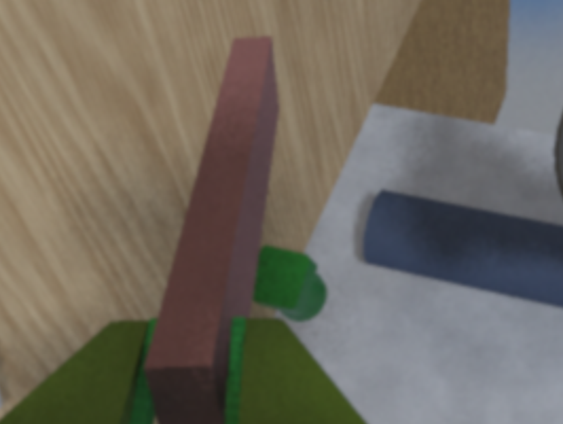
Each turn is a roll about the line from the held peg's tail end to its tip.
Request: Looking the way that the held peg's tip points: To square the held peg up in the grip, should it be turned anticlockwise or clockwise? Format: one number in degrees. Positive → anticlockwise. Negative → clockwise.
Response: -5
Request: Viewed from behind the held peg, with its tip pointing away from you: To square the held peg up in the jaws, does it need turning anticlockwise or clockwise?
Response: Clockwise
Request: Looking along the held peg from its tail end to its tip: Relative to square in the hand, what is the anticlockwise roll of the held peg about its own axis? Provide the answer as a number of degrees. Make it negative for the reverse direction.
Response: 5
